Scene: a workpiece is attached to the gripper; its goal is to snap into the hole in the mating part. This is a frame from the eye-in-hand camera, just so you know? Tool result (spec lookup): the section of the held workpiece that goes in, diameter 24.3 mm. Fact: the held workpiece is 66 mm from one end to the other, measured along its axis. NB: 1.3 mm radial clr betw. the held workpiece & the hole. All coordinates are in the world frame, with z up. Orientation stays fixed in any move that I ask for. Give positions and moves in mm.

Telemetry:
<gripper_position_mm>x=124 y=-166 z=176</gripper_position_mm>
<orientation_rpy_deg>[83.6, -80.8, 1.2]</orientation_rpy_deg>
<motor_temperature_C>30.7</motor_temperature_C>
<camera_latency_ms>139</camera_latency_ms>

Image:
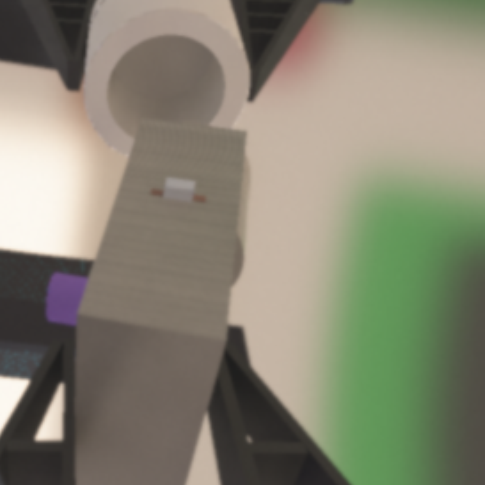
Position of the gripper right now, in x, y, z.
x=124 y=-166 z=176
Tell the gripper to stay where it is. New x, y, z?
x=124 y=-166 z=176
